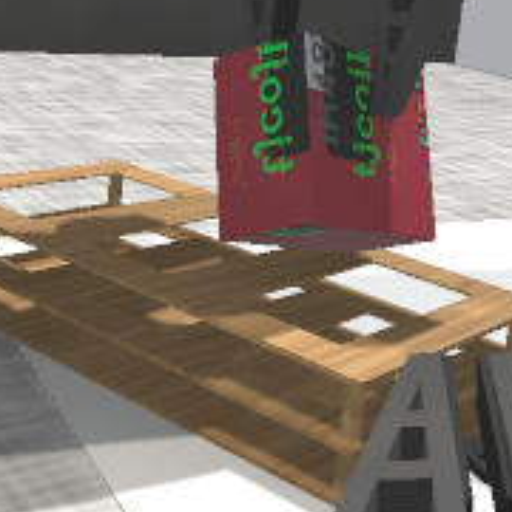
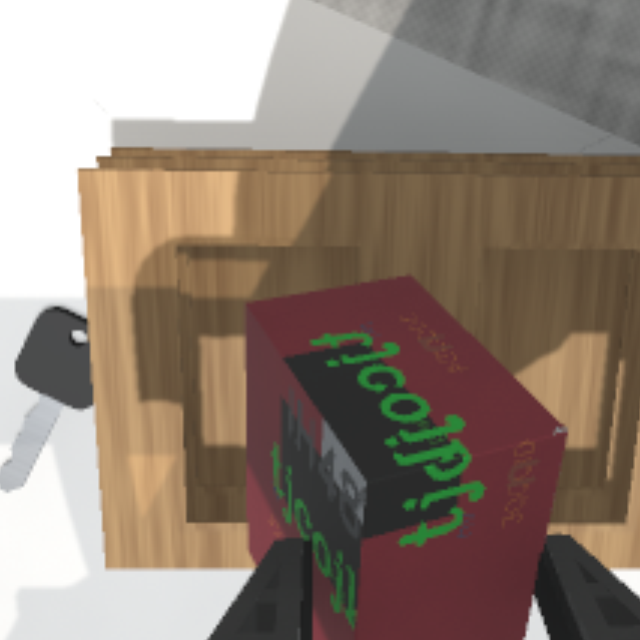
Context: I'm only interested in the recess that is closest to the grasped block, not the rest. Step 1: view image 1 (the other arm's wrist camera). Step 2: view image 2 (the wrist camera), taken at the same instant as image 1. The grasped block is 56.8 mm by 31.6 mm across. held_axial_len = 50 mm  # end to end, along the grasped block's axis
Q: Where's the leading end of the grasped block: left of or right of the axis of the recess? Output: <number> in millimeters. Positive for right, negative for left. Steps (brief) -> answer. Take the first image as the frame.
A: Leading end at [332, 240], recess at [359, 295]
Gap along the axis ≈ 12.3 mm
Pushed straight in, it lands at [327, 283]
Its miss has a component of 32.9 px left
Scale that way ≈ 3.66 px/mm
Offset = 32.9 / 3.66 = 9.0 mm
Final answer: -9.0

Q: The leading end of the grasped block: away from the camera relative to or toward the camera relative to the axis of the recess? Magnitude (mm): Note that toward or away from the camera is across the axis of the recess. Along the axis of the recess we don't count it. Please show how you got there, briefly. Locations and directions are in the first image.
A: The first image: leading end at [332, 240], recess at [359, 295]
The second image: leading end at [324, 417], recess at [269, 392]
Let g be the gap along the axis, d the offset away from the first image's camera, and s the offset to the right in the first image
s ≈ -9.0 mm
In the first image it looks 13.7 mm out along the axis: 0.95 g + 0.33 d + 0.01 s = 13.7
In the second image it looks 11.1 mm across the axis (right is positive): 0.69 d - 0.72 s = 11.1
Solving: g = 12.2 mm, d = 6.7 mm
Final answer: away, 6.7 mm

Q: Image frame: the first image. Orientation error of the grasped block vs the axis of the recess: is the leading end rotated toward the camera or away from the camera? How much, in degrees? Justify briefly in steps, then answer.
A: If it were straight, the grasped block would be seen about 74° from end-on
It's seen about 98° from end-on
Its back end leans 98 - 74 = 24° away from the camera, so its leading end points toward the camera
Final answer: toward, 24 deg

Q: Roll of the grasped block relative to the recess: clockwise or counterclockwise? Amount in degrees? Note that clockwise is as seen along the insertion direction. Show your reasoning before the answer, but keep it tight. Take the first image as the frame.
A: Across its leading end, its midline runs from [288, 247] to [380, 233]
Matched to the recess, that would run from [289, 248] to [379, 232]
So it's rolled about 1° counterclockwise
Final answer: counterclockwise, 1 deg

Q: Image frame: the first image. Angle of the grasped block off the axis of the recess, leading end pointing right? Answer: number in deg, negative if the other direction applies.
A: 10

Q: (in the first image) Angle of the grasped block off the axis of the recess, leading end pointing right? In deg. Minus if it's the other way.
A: 10
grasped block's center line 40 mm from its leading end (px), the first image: [325, 99]
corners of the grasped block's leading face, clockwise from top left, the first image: [219, 240], [314, 224], [436, 240], [348, 253]
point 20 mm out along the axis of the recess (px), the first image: [368, 223]
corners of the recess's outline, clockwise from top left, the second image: [175, 245], [359, 247], [353, 525], [186, 524]
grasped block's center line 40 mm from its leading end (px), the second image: [420, 559]
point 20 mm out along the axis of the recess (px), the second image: [263, 433]
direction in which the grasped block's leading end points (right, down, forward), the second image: [-0.40, -0.49, 0.77]
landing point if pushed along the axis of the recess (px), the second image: [324, 393]

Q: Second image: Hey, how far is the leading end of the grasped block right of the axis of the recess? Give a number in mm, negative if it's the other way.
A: 11.2
